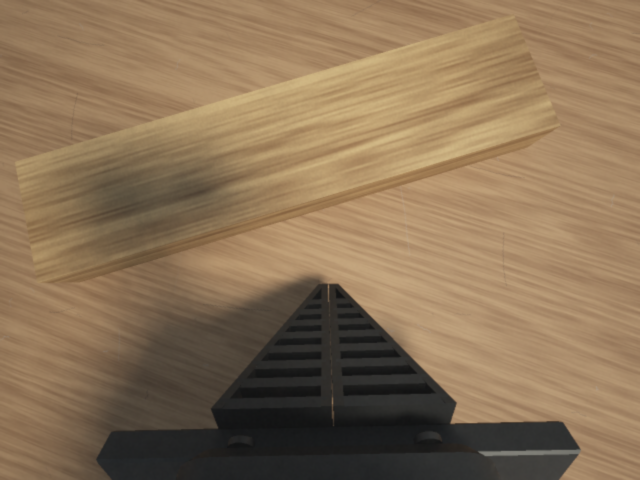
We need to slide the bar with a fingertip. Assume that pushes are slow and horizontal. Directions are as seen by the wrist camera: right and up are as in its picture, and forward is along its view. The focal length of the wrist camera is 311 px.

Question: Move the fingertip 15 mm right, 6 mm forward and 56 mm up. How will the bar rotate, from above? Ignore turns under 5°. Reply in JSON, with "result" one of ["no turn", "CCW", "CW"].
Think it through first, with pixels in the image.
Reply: The push goes from (328, 293) to (370, 136).
In the image, it goes mostly up.
The center of mass is at (286, 154).
The push's line passes right of the center of mass.
Pushing up, right of the center of mass, turns it counterclockwise.
Answer: {"result": "CCW"}
